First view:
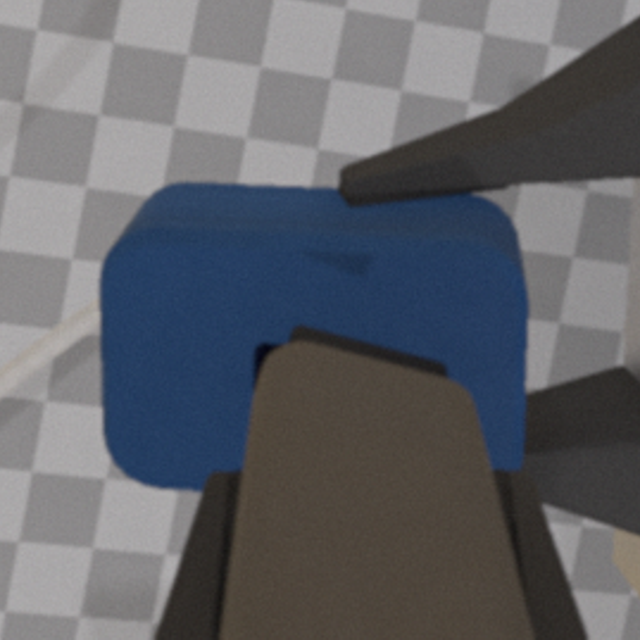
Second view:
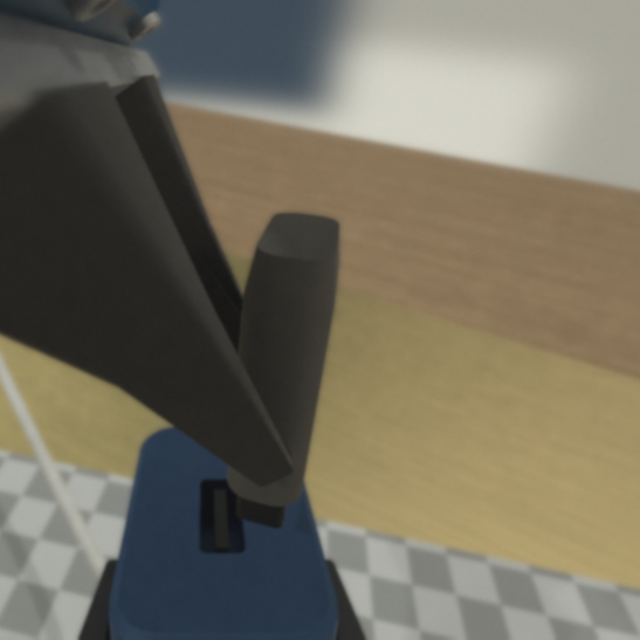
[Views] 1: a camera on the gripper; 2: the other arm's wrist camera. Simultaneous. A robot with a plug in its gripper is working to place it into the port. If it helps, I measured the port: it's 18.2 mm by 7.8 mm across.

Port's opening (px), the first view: (327,376)
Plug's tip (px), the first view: (362,373)
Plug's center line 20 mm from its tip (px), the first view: (369,492)
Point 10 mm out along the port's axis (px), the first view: (317,428)
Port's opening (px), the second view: (221,512)
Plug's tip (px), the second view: (267,481)
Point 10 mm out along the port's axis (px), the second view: (221,467)
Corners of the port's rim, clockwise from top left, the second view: (200,479), (239,479), (246,553), (199,553)
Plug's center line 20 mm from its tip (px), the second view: (280,383)
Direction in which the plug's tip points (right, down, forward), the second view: [-0.05, 0.90, 0.42]
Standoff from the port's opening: 11.1 mm
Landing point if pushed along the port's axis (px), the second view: (264,534)
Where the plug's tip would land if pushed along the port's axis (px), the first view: (369,320)

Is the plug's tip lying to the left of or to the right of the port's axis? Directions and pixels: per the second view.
Right

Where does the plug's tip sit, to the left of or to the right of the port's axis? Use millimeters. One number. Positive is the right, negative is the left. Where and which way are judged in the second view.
8.0

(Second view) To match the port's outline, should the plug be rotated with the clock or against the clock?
against

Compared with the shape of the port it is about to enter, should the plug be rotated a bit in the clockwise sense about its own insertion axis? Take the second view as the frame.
No

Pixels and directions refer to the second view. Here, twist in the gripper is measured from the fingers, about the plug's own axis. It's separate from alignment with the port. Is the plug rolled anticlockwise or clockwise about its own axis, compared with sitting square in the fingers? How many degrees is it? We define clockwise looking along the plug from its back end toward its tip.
Clockwise, 16 deg

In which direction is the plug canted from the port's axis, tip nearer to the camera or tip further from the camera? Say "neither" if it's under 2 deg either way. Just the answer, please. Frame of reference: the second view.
Further

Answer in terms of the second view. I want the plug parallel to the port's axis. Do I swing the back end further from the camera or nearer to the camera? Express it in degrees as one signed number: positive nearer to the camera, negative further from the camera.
-6

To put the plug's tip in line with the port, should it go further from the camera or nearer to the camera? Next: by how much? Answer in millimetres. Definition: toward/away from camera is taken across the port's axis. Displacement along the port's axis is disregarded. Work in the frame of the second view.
Further, 4.3 mm

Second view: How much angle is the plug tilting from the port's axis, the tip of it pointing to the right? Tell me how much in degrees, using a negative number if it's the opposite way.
-3

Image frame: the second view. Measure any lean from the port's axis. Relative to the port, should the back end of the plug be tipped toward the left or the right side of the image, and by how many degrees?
Toward the left side, 3 degrees
